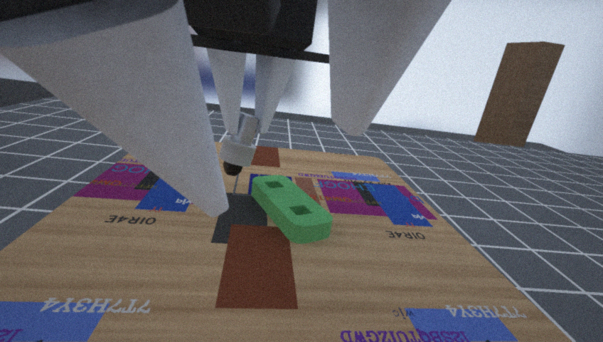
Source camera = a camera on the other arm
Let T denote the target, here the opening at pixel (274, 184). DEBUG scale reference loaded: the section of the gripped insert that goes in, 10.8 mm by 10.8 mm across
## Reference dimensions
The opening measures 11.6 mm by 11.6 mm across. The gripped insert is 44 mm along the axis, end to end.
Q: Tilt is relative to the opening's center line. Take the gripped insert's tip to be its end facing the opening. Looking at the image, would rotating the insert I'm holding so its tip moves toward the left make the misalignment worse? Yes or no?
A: Yes

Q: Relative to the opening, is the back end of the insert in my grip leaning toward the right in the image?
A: Yes

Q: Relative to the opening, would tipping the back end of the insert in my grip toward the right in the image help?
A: No

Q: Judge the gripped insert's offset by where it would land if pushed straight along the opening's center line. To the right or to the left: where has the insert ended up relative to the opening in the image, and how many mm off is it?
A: To the left, 33 mm

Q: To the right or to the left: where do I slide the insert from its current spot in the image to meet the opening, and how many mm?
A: To the right, 33 mm

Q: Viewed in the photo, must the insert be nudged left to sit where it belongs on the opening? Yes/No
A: No

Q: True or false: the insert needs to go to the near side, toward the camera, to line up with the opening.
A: False

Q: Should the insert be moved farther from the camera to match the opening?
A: Yes

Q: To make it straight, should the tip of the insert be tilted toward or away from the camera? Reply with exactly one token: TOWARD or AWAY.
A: AWAY
